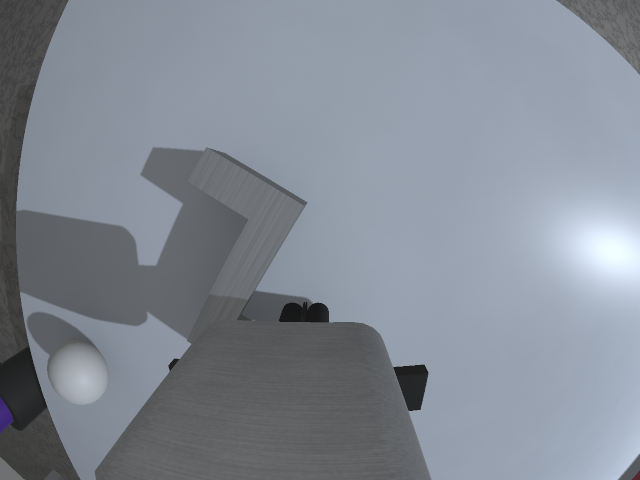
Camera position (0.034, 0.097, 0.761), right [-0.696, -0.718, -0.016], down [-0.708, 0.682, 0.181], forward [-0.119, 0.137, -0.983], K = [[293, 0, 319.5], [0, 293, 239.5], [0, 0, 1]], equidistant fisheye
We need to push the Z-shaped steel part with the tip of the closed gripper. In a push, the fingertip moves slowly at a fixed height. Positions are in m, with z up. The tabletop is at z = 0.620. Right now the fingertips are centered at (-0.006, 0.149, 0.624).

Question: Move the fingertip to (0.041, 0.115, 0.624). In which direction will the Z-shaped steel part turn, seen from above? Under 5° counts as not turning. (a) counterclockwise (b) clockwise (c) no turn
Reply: a

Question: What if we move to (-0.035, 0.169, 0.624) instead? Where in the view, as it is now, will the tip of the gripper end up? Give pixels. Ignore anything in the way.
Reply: (317, 369)
